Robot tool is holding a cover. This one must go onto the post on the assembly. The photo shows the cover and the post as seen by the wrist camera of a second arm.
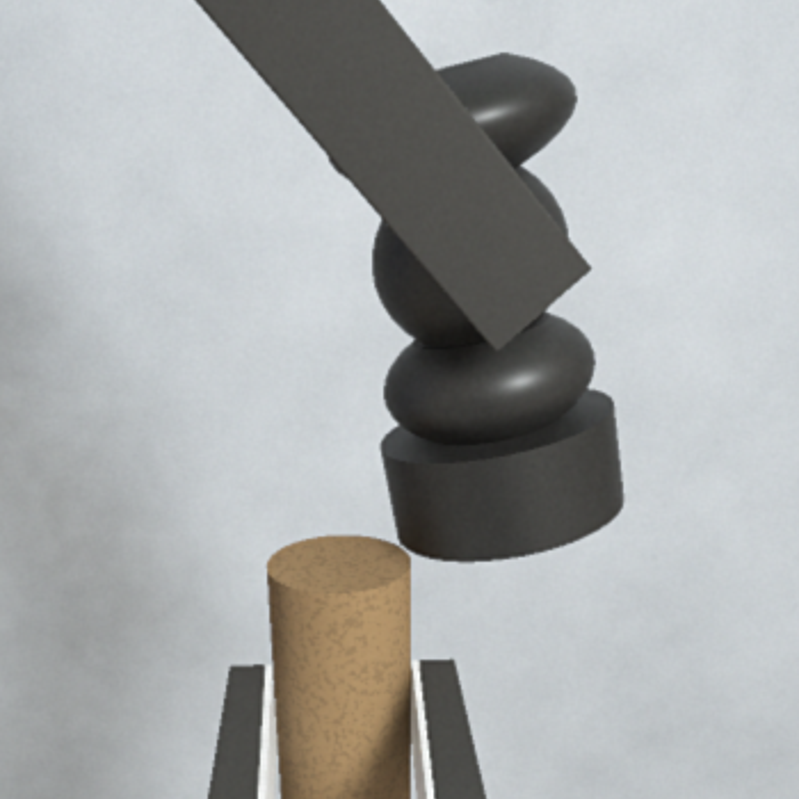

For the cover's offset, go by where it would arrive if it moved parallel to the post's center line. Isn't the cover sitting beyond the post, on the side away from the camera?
Yes
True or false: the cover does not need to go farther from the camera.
True
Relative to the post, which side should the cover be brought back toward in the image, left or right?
Left
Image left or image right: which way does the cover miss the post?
Image right
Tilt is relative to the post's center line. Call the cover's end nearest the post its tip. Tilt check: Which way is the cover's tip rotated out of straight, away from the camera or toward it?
The tip is rotated 2° toward the camera.
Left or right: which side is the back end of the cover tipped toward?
Left
